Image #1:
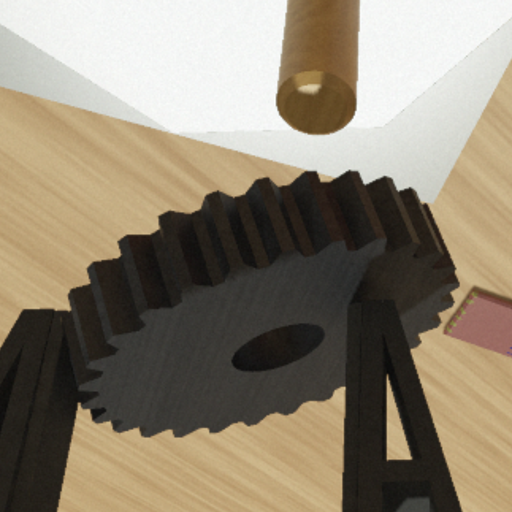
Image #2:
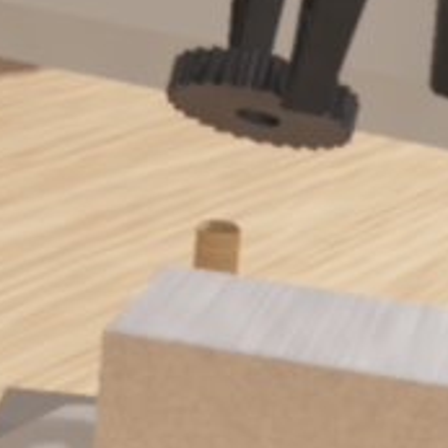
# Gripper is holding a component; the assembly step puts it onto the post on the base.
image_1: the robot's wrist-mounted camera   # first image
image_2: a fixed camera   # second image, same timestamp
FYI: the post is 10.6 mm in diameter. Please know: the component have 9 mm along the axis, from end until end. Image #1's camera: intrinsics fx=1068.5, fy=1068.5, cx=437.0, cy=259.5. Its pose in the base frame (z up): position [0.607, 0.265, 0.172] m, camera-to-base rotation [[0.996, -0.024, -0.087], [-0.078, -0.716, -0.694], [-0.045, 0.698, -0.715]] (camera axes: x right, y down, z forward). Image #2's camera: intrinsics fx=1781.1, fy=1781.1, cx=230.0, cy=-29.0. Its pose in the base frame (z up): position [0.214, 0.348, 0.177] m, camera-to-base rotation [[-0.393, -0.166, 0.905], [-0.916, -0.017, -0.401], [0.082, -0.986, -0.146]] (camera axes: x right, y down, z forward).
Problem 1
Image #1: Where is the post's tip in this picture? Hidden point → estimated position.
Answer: x=315, y=109
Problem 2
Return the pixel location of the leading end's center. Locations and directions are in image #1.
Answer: x=256, y=284
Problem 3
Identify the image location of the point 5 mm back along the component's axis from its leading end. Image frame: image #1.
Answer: x=269, y=320
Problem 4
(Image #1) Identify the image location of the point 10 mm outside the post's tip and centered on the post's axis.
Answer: x=312, y=160
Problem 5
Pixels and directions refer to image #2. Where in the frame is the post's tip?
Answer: x=219, y=223
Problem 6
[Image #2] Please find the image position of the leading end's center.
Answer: x=258, y=117
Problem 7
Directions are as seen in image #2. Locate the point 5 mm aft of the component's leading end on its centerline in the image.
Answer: x=263, y=97
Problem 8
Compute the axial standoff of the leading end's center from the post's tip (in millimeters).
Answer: 25.9
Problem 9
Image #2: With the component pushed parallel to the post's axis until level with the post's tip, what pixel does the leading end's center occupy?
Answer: x=248, y=229
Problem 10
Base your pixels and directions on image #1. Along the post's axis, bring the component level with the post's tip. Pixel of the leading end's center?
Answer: x=273, y=140
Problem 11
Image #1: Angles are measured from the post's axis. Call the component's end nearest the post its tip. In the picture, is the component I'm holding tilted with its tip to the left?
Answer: Yes
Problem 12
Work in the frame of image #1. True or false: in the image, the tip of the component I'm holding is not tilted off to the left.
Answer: False
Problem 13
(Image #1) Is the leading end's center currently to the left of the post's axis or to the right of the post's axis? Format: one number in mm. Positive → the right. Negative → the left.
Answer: -5.2
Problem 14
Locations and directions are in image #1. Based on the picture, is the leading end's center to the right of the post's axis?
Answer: no
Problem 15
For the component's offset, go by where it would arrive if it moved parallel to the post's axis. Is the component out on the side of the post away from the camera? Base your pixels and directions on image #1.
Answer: Yes
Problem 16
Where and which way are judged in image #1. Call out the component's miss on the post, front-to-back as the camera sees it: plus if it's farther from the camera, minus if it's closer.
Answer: +6.0 mm
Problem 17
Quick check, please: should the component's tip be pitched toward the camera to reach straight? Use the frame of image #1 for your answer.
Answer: No
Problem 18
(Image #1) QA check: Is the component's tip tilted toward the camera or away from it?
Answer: The tip is tilted 14° toward the camera.
